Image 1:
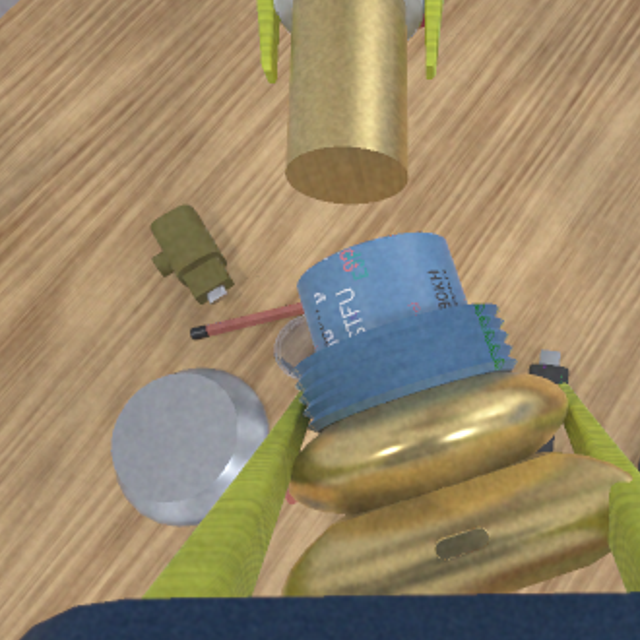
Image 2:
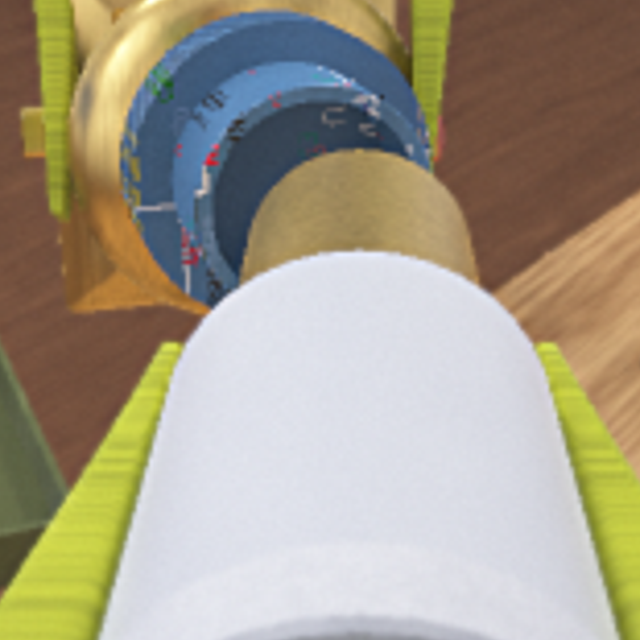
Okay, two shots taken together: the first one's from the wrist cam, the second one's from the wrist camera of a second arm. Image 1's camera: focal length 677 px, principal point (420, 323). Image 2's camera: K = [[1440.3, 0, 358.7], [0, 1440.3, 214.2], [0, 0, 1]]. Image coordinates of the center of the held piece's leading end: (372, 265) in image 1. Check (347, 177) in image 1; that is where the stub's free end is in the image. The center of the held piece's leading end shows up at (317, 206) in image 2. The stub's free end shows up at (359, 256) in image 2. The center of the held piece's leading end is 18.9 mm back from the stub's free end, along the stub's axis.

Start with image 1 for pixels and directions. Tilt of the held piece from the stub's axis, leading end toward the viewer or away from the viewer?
Toward
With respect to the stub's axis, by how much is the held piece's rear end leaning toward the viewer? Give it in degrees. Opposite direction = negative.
-2
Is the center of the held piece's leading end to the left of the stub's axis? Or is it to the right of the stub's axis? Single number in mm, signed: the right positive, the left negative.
5.2
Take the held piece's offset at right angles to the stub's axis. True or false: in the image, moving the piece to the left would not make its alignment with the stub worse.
True
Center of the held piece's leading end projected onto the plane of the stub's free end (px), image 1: (372, 178)
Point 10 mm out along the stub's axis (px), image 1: (346, 223)
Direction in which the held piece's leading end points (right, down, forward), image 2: [0.29, 0.26, -0.92]
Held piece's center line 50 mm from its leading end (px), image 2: (233, 125)
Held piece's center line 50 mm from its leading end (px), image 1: (451, 515)
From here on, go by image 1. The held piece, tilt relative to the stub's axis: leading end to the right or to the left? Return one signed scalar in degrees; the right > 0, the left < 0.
-17
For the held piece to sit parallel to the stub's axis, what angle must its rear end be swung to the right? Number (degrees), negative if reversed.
-17
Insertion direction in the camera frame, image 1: [-0.01, -0.96, 0.26]
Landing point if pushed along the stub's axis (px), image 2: (312, 262)
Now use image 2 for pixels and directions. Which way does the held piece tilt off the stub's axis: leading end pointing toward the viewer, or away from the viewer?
Toward
